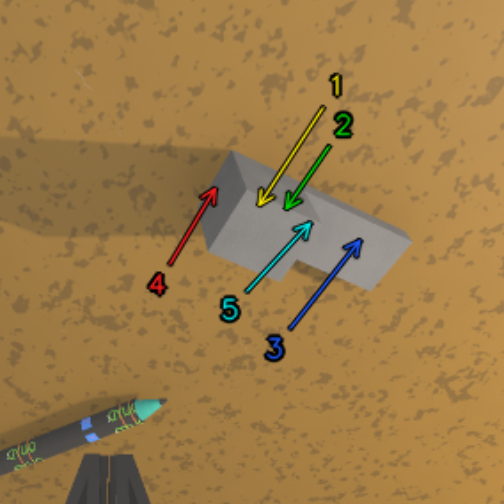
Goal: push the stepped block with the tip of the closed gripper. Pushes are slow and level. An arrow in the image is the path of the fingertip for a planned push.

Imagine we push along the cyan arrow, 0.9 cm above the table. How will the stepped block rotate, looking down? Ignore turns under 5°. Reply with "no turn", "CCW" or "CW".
CCW
